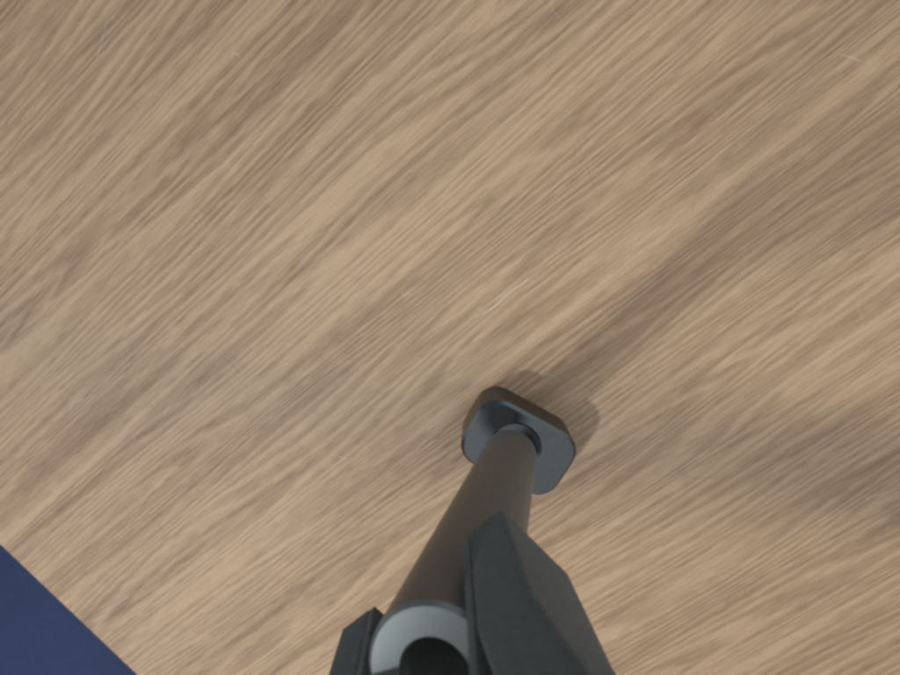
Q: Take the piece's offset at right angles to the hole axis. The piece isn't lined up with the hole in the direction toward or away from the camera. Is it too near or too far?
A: Too near

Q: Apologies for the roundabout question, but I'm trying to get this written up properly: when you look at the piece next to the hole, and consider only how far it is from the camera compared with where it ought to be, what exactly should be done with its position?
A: Move it farther from the camera

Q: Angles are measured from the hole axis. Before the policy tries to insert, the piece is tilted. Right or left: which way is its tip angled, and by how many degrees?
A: Right, 8 degrees

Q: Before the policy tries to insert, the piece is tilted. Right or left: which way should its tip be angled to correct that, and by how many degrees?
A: Left, 8 degrees

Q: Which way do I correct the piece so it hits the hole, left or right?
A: right

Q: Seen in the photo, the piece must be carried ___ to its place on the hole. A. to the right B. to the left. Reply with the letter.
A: A

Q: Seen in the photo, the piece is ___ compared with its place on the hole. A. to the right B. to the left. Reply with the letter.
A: B

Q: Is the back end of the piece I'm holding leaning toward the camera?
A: Yes.
